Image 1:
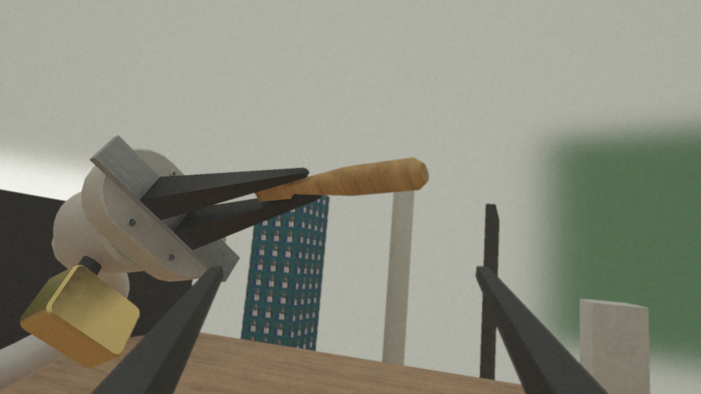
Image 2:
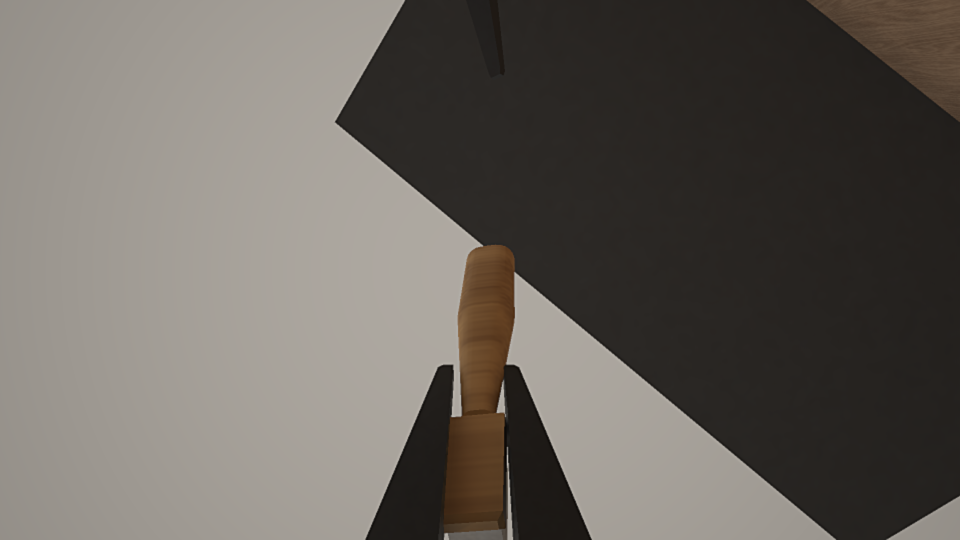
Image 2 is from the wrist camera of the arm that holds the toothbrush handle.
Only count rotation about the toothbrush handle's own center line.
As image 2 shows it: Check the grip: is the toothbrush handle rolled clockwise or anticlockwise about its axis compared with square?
Anticlockwise
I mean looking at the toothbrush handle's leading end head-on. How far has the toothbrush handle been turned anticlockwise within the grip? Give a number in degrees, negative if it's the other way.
-9
